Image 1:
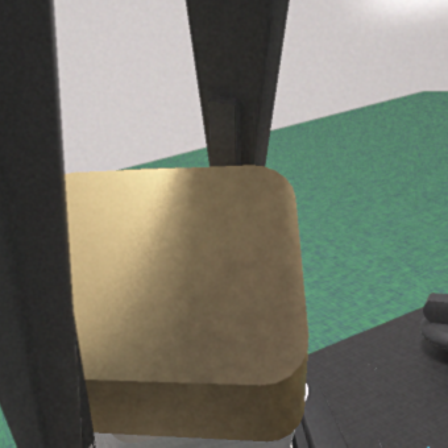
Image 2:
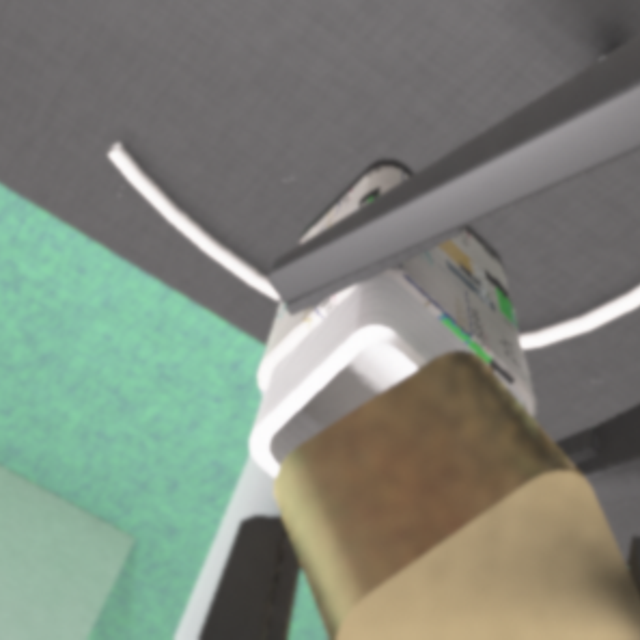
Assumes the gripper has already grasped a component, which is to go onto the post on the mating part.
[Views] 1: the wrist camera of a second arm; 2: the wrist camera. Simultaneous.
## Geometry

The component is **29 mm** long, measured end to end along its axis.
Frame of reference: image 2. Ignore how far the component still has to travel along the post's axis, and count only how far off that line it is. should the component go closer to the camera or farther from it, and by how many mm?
closer to the camera, 1.5 mm

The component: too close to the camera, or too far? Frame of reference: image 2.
Too far

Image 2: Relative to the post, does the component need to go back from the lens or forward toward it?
Forward toward the lens, 1.5 mm.

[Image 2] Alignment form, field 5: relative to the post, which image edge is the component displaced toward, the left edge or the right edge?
Right edge

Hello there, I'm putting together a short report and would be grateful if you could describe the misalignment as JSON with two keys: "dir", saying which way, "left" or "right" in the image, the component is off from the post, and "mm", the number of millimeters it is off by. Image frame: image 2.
{"dir": "right", "mm": 4.3}

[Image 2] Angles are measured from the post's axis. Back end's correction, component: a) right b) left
b

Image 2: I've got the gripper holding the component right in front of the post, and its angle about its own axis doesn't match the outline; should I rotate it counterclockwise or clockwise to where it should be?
Rotate it 20.7° counterclockwise.

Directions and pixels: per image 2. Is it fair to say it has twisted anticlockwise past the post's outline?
No

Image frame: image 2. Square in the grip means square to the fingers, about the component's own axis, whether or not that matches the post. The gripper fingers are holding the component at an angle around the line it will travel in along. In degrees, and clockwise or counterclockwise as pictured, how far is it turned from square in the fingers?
27.6 degrees, counterclockwise

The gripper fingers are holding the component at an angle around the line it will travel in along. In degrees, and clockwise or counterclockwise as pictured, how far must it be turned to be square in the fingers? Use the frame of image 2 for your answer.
27.6 degrees, clockwise

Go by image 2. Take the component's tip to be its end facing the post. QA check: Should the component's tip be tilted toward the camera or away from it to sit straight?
The tip should be tilted 4.1° away from the camera.

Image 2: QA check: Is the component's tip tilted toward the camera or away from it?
The tip is tilted 4.1° toward the camera.
